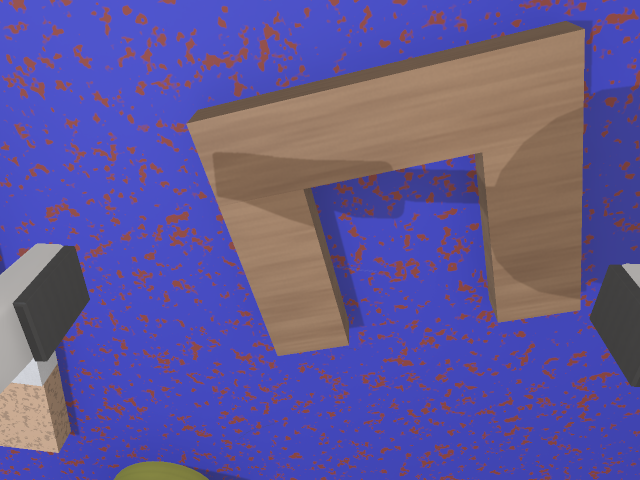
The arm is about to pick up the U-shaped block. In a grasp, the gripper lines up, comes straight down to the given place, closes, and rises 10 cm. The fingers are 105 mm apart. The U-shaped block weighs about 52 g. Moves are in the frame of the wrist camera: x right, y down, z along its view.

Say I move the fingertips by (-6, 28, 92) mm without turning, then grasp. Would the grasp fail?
No

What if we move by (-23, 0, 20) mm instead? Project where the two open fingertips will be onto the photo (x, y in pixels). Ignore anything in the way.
(29, 267) and (458, 283)

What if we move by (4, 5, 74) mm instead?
(192, 274) and (493, 285)

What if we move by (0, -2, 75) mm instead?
(181, 252) and (480, 263)

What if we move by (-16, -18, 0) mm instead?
(6, 185) and (517, 201)
